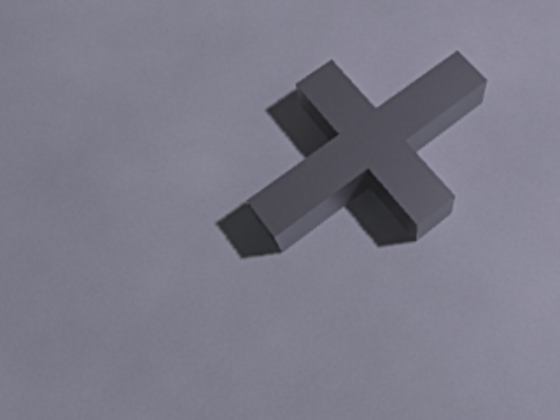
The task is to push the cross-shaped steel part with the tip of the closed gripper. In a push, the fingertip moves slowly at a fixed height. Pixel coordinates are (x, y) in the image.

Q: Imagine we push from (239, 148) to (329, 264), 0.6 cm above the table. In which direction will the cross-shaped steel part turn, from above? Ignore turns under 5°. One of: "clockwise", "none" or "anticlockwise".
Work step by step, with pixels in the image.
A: In the image, it goes mostly down.
The center of mass is at (372, 148).
The push's line passes left of the center of mass.
Pushing down, left of the center of mass, turns it counterclockwise.
Answer: anticlockwise
